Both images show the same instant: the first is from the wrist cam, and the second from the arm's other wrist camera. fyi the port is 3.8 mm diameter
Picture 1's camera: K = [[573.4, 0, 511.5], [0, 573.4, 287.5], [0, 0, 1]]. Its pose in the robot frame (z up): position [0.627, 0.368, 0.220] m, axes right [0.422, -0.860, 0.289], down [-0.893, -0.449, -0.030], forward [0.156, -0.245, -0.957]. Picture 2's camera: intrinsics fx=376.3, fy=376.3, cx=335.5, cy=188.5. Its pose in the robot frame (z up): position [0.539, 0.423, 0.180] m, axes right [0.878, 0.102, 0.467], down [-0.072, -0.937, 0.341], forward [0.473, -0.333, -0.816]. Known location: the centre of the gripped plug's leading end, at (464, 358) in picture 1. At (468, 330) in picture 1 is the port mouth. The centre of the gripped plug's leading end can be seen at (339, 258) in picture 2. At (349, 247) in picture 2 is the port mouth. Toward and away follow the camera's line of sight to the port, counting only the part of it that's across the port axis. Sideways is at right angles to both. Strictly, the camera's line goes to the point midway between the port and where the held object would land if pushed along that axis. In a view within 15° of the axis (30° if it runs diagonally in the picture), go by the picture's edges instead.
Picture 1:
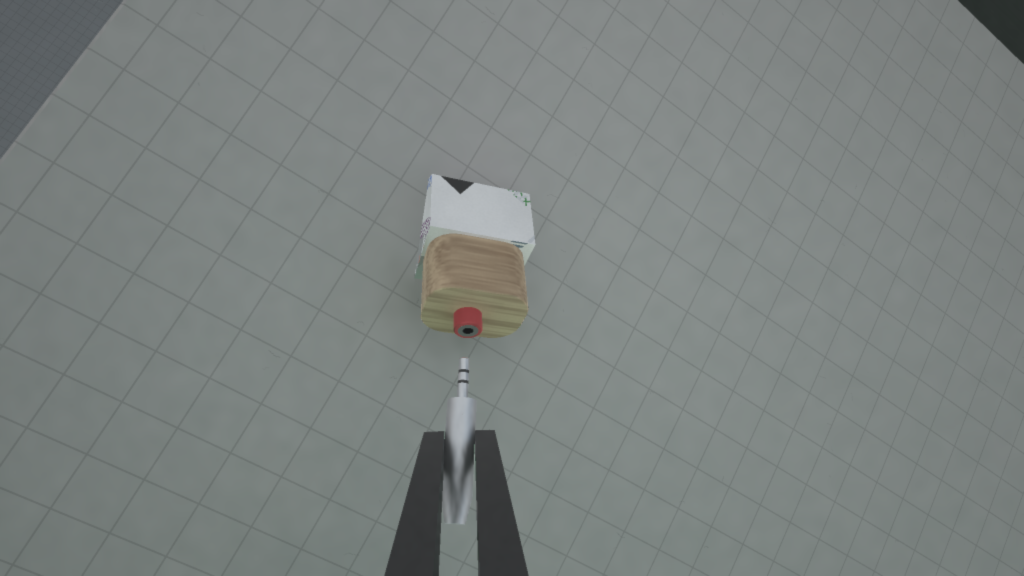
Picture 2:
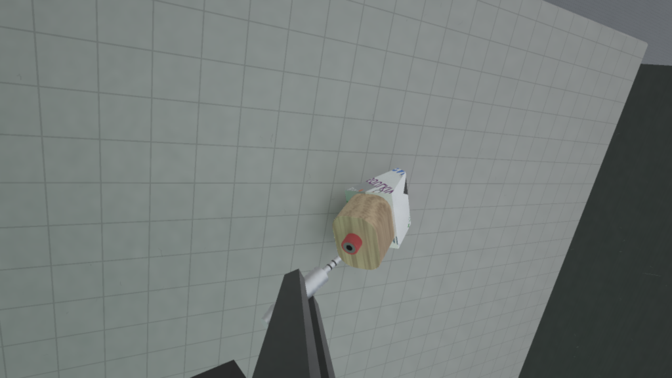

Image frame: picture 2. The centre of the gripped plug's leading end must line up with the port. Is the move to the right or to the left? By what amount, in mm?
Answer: right, 1 mm
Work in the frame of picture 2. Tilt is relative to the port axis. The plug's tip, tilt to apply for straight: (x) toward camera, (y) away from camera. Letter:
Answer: y
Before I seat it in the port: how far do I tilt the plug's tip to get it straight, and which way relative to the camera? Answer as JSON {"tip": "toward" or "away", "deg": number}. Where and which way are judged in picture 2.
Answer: {"tip": "away", "deg": 9}
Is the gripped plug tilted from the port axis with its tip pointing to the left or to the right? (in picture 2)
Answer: right
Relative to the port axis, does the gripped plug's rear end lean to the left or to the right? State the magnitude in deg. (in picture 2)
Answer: left, 12°
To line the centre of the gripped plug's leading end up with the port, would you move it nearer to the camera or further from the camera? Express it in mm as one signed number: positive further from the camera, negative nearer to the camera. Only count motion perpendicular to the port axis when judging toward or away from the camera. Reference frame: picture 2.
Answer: 0
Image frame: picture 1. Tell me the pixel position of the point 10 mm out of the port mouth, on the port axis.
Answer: (468, 356)
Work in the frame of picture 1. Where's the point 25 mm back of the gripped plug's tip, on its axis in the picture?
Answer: (460, 435)
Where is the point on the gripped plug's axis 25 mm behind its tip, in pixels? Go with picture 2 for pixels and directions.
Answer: (305, 288)
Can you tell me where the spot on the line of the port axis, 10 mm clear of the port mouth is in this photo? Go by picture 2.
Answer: (341, 259)
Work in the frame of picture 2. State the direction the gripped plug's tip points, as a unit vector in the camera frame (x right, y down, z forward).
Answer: [0.64, -0.46, 0.61]
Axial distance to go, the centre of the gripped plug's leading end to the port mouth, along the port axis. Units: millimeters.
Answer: 10 mm
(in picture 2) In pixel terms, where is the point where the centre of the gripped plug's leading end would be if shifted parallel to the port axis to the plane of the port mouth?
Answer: (347, 245)
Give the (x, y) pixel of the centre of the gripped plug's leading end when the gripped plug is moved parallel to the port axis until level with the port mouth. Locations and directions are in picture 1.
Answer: (464, 331)
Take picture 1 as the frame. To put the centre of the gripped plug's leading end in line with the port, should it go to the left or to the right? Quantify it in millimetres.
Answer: right, 1 mm
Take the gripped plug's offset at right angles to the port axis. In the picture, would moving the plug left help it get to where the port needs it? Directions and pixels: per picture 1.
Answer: No
